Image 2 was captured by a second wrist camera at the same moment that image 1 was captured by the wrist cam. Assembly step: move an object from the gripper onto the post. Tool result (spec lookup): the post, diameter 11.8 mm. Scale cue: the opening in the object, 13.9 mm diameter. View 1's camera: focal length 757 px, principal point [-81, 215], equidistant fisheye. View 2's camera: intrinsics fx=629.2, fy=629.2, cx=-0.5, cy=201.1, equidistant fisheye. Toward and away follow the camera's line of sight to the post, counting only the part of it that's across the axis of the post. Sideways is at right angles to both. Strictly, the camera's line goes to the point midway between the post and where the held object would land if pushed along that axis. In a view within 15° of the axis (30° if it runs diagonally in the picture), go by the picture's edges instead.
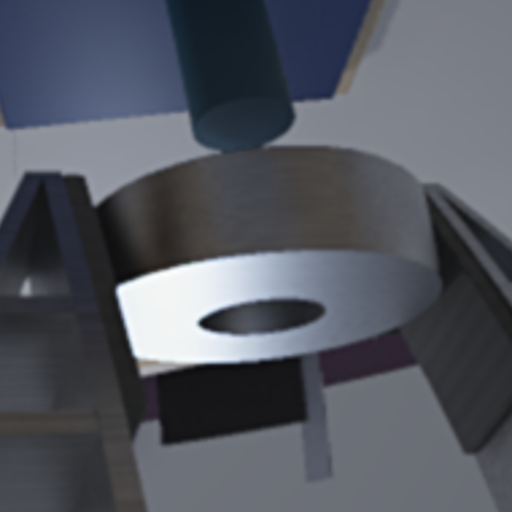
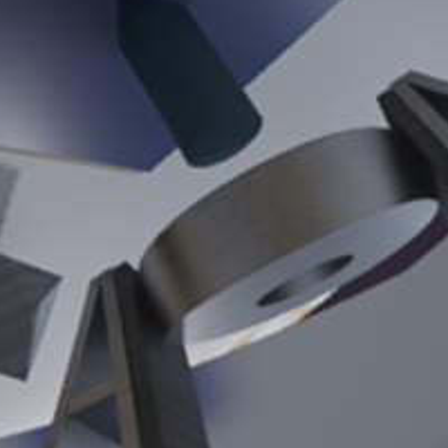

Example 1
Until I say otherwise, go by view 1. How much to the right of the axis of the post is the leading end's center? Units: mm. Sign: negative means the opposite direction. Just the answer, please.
-1.3

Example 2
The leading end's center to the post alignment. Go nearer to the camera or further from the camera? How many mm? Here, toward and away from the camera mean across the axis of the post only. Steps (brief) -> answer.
View 1: leading end at [252, 230], post at [244, 125]
View 2: leading end at [273, 214], post at [225, 141]
Let g be the gap along the axis, d the offset away from view 1's camera, and s the offset to the right in view 1
s ≈ -1.3 mm
In view 1 it looks 11.1 mm out along the axis: 0.88 g + 0.47 d = 11.1
In view 2 it looks 0.7 mm across the axis (right is positive): 0.56 d + 0.83 s = 0.7
Solving: g = 10.9 mm, d = 3.2 mm
So: Nearer, 3.2 mm

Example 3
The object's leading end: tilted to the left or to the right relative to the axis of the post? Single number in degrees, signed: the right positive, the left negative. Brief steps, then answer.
Leading end at [252, 230]
10 mm back along its center line: [261, 321]
If it were straight, that would be at [266, 321]
The difference has a component of 5.1 px to the left
At about 9.54 px/mm, that's 5.1 / 9.54 = 0.5 mm
Its back end leans asin(0.5 / 10) = 3° that way, so its leading end points to the right
So: 3
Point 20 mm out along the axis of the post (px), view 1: [277, 303]
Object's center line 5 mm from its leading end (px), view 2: [290, 248]
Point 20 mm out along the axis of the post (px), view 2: [300, 274]
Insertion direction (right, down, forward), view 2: [-0.31, -0.82, 0.48]
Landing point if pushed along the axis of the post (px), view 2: [234, 147]
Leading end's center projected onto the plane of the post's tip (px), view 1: [235, 141]
